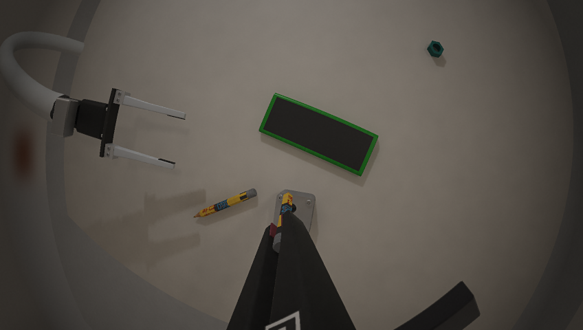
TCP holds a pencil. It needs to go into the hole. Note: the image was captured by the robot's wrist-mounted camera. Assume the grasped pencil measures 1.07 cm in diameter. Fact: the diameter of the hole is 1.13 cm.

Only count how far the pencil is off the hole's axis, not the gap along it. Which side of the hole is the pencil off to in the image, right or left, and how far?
Left, 2.6 mm
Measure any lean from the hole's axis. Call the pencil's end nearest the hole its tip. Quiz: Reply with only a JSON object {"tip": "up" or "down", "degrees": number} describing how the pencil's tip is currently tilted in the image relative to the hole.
{"tip": "up", "degrees": 7}
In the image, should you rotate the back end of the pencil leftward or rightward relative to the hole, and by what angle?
Leftward, 10°
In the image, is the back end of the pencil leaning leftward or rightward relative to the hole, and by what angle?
Rightward, 10°
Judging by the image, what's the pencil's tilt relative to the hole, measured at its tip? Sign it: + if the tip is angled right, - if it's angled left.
-10°
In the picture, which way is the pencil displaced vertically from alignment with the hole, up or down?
Up
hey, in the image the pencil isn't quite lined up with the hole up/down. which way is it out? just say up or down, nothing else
up
